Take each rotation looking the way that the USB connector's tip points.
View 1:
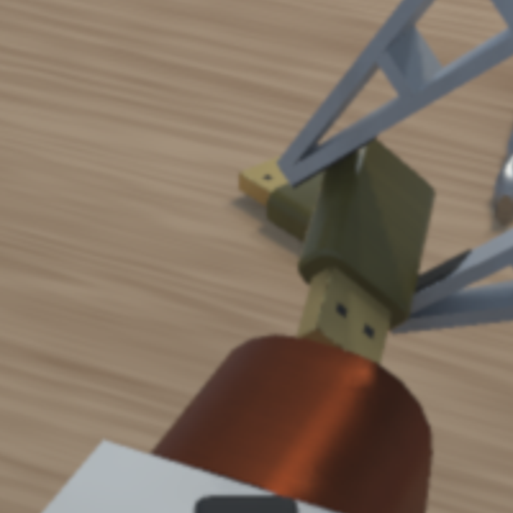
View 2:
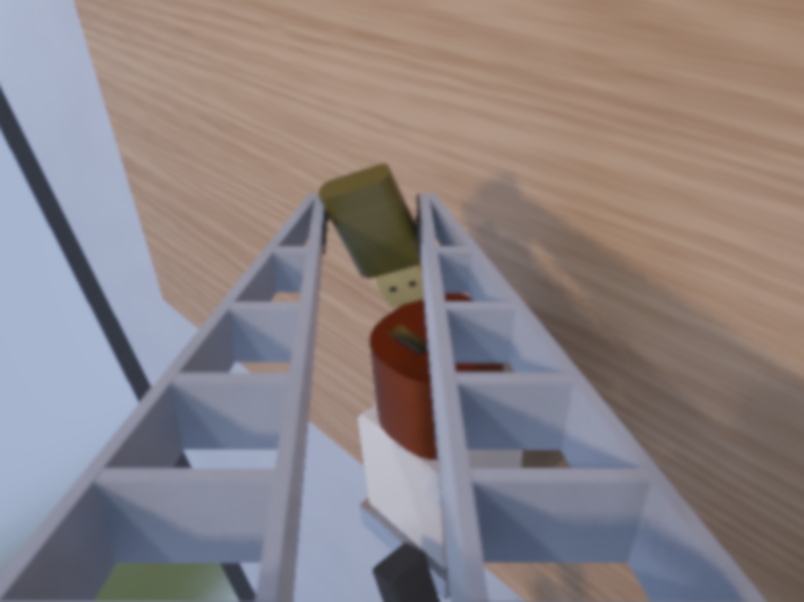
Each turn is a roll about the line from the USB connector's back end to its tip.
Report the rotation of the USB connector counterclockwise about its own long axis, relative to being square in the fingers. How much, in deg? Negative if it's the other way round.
-3.3

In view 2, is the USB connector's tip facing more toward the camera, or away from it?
away

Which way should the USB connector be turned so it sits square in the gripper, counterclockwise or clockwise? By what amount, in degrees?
3.3° counterclockwise
